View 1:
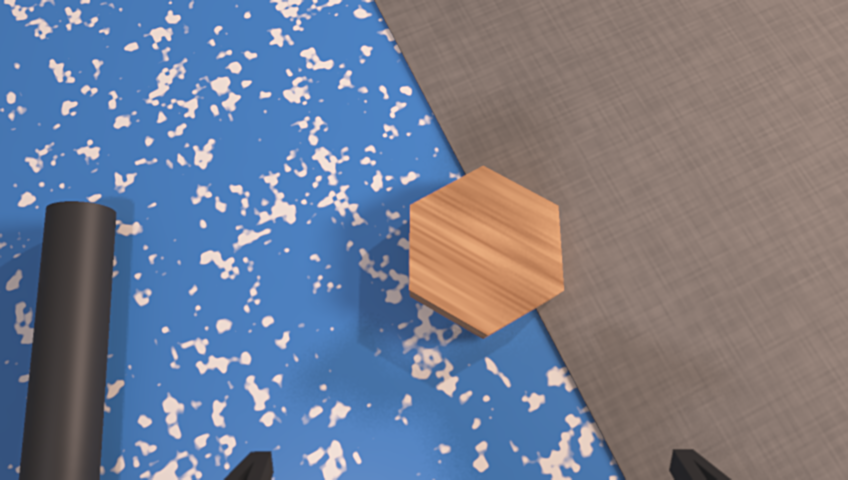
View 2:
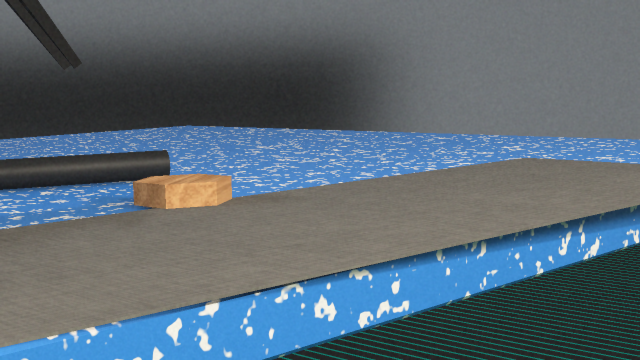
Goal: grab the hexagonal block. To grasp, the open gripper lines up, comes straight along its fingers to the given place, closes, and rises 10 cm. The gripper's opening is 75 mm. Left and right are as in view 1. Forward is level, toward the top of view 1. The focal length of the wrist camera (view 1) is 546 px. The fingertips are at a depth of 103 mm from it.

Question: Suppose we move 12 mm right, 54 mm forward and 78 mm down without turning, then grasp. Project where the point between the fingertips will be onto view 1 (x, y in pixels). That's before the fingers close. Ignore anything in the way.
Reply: [483, 270]

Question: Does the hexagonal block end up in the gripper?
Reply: Yes.
